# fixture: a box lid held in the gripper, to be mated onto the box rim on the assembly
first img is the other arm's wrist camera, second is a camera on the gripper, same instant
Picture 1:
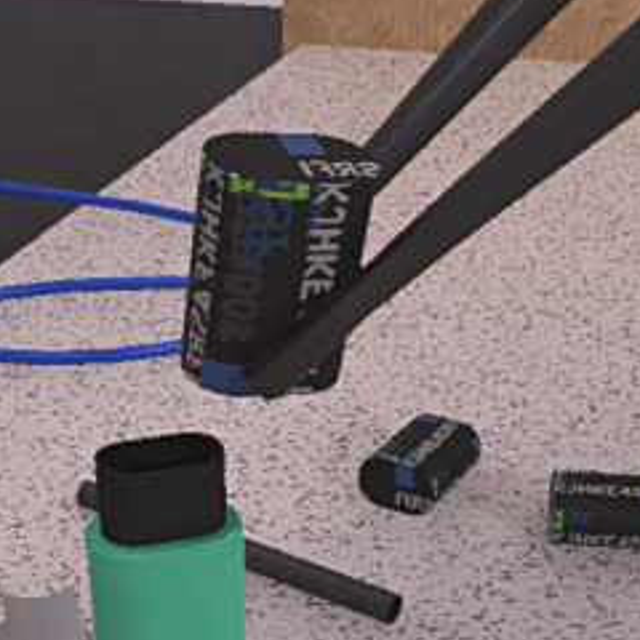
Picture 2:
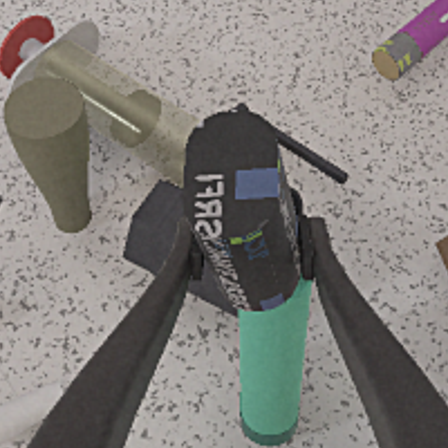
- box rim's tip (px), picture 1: [159, 453]
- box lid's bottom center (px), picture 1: [260, 368]
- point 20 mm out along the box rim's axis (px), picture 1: [151, 325]
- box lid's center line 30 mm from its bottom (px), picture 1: [290, 167]
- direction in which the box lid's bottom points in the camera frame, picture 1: [-0.14, 0.75, 0.65]
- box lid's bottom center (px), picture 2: [258, 251]
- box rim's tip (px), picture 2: [276, 222]
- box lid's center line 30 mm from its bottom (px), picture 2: [232, 175]
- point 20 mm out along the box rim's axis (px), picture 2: [278, 166]
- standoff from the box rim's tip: 13 mm
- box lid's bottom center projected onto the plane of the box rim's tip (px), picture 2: [258, 285]
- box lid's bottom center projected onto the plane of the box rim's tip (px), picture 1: [261, 450]
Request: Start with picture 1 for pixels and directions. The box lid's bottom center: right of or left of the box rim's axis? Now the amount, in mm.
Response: right, 15 mm
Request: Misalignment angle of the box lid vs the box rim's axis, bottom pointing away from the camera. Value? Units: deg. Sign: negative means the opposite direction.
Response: 7
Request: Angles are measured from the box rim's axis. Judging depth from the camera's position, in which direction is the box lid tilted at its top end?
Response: Toward the camera's position
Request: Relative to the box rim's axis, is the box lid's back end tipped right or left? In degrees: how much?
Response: right, 8°
